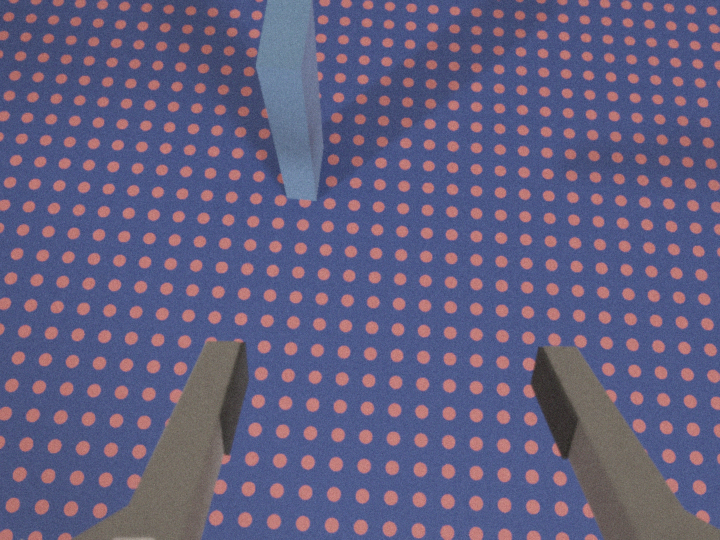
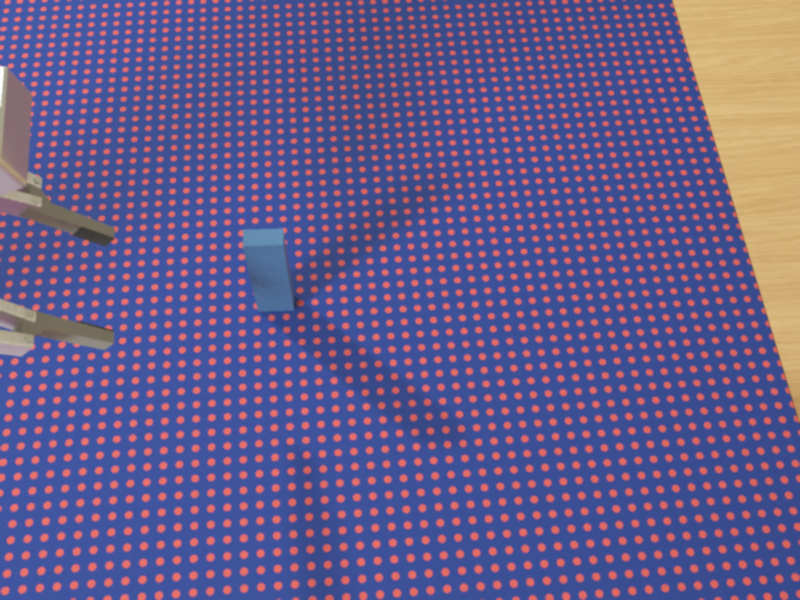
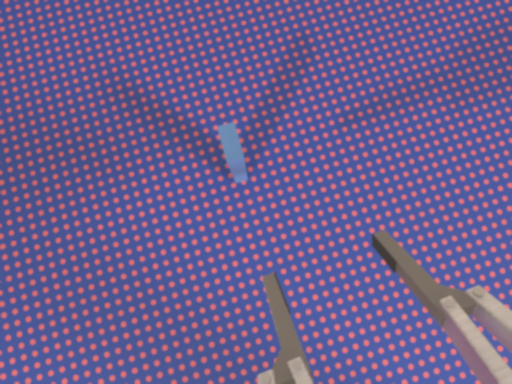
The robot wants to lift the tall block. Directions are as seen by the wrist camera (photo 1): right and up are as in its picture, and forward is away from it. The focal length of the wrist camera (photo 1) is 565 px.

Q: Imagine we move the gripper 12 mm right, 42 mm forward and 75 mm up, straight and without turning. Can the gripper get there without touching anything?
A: No

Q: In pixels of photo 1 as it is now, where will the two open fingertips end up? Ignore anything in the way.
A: [314, 86] and [528, 92]
